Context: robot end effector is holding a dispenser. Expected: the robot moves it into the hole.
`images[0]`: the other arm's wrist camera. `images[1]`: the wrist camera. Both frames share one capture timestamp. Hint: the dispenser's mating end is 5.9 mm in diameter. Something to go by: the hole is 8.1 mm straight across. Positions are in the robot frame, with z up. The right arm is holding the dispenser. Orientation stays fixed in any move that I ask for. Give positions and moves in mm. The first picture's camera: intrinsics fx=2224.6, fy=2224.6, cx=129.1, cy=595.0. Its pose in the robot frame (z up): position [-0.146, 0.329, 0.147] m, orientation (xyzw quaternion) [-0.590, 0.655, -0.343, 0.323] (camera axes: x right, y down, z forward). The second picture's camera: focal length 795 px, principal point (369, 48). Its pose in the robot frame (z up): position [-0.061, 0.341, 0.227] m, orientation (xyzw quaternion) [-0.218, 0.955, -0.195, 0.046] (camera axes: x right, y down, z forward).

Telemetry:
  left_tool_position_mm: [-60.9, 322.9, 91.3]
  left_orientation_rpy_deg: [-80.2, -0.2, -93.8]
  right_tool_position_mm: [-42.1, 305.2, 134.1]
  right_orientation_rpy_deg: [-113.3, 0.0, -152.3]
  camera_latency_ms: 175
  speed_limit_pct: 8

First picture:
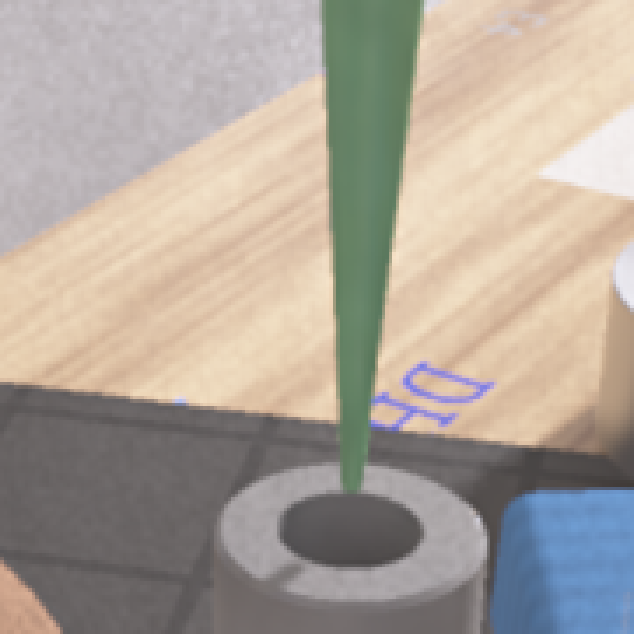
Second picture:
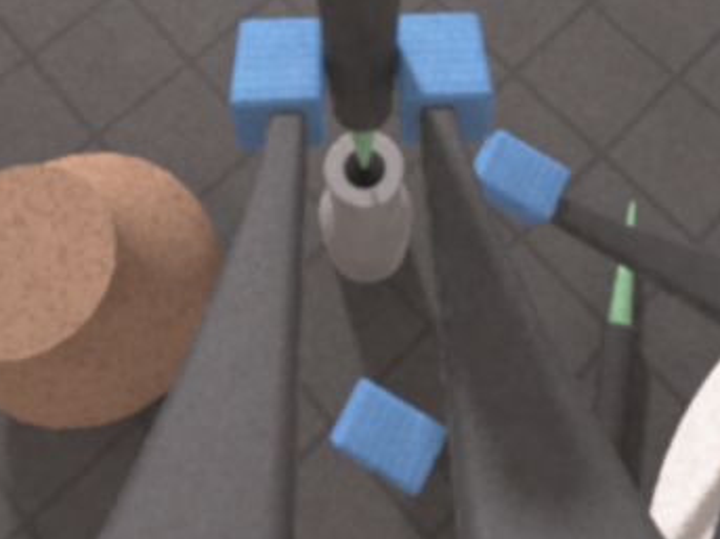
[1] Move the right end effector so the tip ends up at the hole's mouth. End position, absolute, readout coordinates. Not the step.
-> [-42.1, 305.2, 131.4]
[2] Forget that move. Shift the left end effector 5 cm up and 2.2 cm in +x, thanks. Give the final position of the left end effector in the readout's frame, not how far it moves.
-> [-38.9, 322.9, 141.3]
